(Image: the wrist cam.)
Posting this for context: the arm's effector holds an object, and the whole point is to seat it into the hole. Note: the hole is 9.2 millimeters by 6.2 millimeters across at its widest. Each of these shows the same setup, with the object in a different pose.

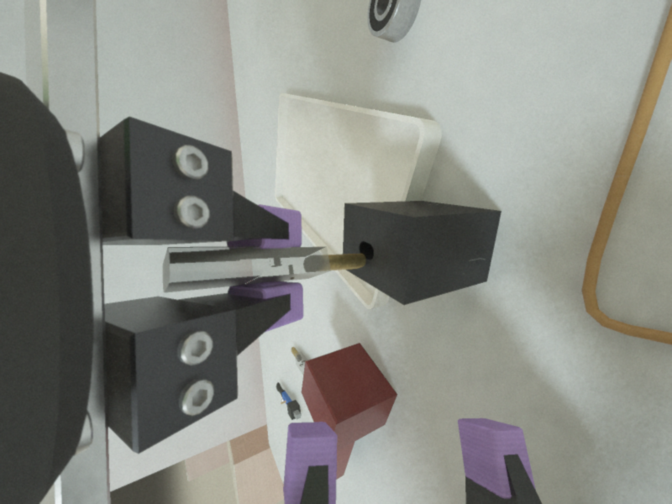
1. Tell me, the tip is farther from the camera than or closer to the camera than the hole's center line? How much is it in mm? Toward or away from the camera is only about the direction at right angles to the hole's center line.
3.5 mm farther
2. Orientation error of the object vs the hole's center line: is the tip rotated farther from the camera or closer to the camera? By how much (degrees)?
9° farther
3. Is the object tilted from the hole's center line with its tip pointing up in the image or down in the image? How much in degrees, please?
5° down
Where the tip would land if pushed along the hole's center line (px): [362, 260]

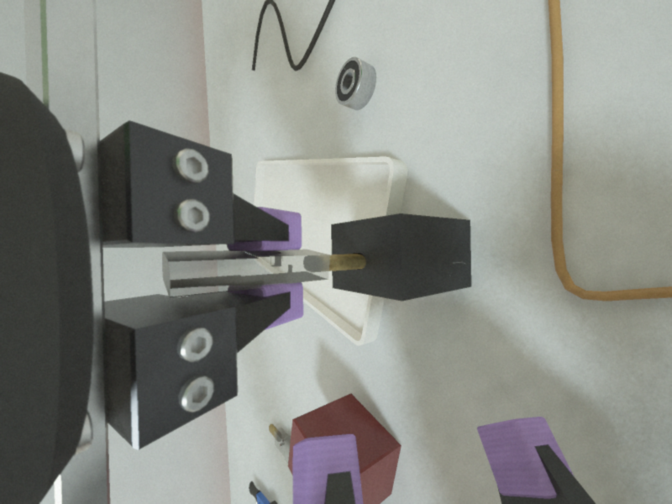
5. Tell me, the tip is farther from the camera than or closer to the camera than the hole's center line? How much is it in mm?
1.3 mm closer
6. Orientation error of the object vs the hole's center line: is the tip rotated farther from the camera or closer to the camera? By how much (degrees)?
1° farther
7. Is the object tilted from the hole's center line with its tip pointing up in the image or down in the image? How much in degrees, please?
0°
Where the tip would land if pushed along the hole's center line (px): [359, 261]

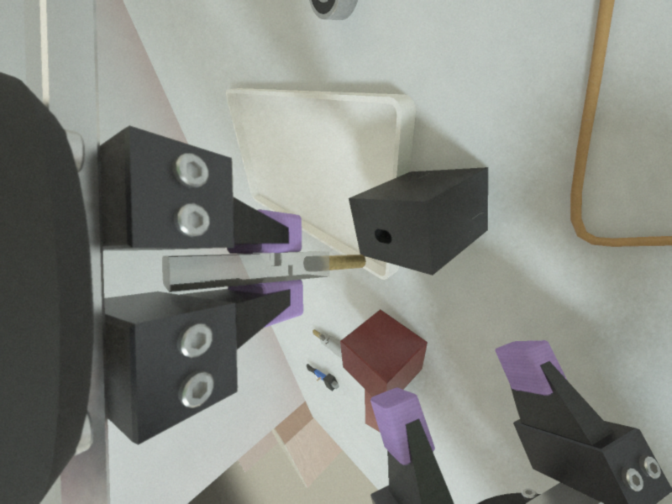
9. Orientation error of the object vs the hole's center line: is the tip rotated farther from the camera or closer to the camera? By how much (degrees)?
11° farther
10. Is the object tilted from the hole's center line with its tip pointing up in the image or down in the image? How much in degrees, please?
21° down
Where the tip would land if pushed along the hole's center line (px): [386, 244]

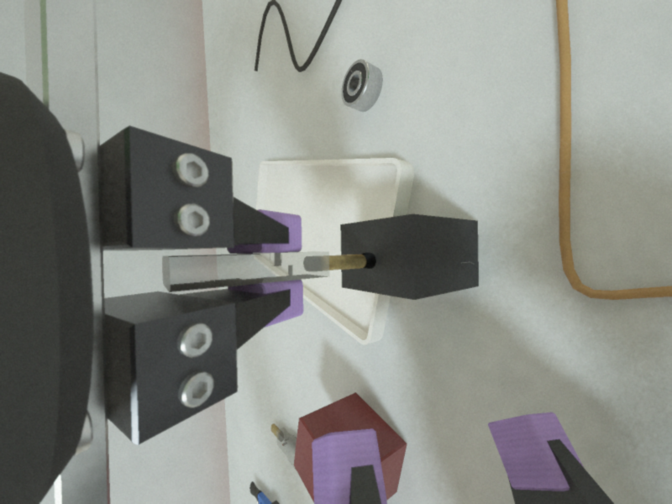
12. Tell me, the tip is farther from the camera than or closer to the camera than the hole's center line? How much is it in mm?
0.0 mm
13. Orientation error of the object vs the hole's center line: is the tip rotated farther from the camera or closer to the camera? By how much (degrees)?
0°
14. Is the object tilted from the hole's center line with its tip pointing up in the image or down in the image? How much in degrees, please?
0°
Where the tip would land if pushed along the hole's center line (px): [367, 260]

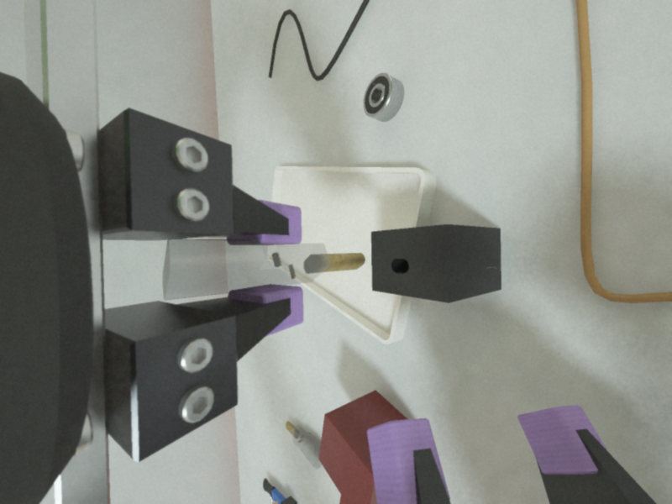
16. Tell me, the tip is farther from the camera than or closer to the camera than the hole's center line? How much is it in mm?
2.4 mm farther
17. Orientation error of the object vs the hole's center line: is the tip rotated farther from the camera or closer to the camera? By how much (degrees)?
1° farther
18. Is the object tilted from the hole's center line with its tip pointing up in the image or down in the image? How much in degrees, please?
0°
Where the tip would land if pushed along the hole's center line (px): [394, 259]

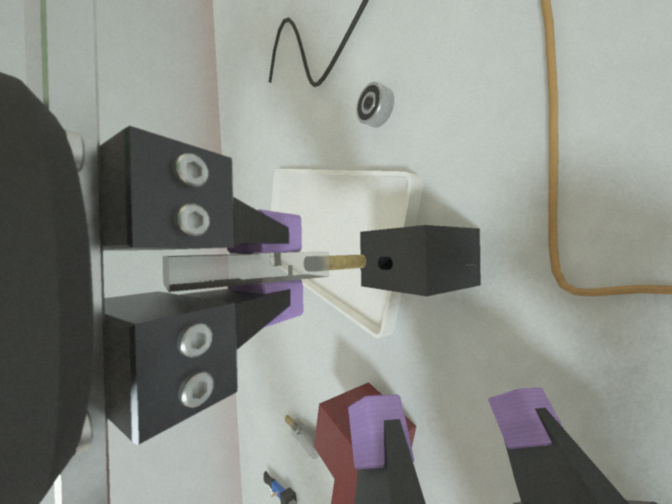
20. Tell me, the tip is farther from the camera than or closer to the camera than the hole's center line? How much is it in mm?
8.3 mm closer
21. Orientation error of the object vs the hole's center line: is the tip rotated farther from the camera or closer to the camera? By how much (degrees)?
0°
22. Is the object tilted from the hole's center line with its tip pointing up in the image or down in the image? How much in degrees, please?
0°
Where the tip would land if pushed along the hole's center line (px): [399, 258]
